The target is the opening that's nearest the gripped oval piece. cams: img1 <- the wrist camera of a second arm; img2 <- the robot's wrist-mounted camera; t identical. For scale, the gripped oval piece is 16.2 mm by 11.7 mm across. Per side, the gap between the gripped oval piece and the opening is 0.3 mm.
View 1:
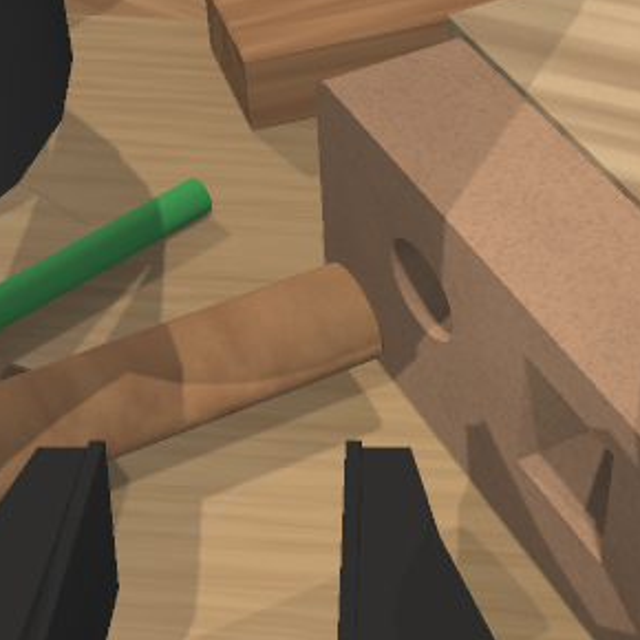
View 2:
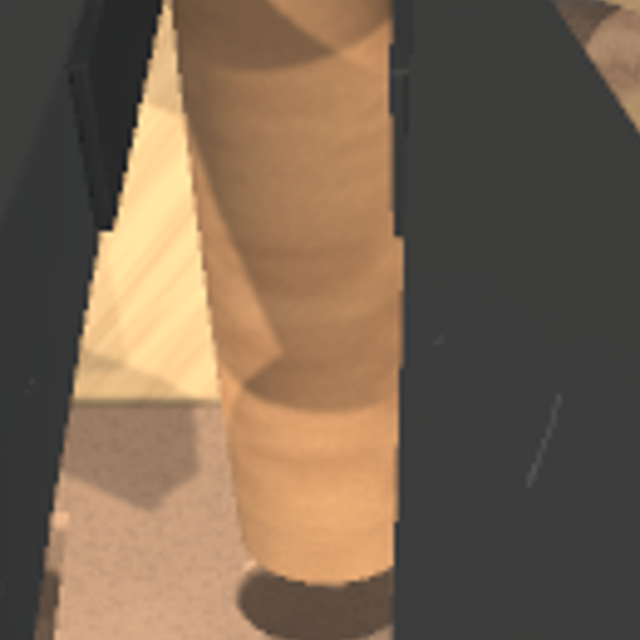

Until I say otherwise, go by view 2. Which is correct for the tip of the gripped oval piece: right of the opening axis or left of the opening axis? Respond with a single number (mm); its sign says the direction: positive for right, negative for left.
1

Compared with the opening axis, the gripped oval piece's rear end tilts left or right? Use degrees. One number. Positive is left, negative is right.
0

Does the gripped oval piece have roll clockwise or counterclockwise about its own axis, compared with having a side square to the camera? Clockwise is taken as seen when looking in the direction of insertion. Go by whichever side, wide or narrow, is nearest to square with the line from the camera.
Clockwise

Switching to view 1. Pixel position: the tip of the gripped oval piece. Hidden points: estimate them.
(357, 308)

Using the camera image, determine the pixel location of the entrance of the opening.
(421, 289)

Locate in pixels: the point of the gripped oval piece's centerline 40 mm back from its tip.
(80, 411)

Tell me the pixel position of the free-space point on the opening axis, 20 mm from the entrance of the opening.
(290, 338)

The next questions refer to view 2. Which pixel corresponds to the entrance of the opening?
(322, 589)

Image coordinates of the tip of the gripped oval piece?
(326, 536)

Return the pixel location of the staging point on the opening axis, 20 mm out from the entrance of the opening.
(311, 471)

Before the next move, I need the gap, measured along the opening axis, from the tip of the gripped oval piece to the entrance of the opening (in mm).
9 mm

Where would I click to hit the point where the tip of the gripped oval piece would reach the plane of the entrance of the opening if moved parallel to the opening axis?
(331, 589)

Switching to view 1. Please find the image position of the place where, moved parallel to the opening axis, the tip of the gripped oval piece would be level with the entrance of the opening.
(418, 286)

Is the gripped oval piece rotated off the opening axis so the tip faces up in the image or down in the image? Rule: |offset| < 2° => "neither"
neither

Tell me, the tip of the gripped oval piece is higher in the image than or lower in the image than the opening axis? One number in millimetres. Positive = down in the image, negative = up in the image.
-1
